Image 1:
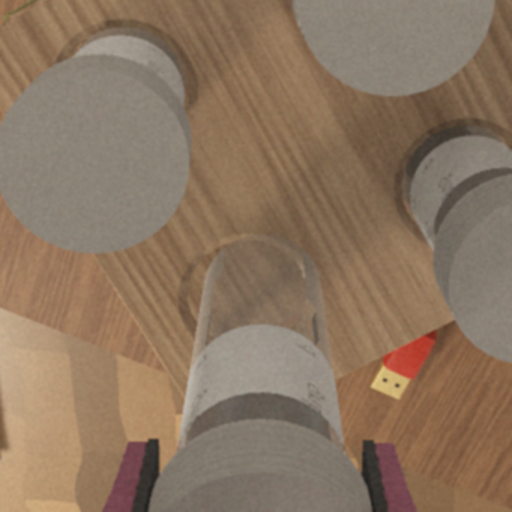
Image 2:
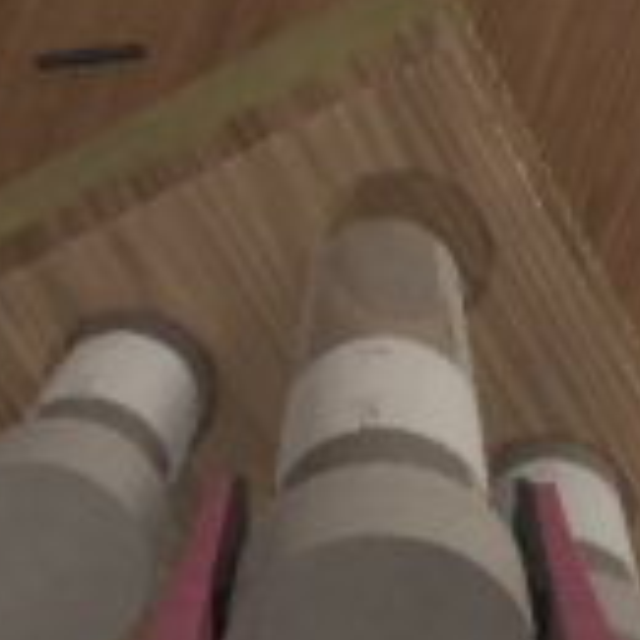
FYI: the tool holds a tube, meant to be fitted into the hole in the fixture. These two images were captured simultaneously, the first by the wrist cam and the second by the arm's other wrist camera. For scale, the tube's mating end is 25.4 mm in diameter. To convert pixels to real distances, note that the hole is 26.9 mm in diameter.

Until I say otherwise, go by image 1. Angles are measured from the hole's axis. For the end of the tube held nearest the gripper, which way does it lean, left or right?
left
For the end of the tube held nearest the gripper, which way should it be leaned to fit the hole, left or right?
right
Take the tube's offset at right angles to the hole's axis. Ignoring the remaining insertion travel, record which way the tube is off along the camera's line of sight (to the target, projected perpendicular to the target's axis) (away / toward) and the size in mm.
Toward, 4.0 mm
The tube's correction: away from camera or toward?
Away from the camera.
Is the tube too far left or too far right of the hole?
right
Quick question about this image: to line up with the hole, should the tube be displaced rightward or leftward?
It should be displaced leftward.
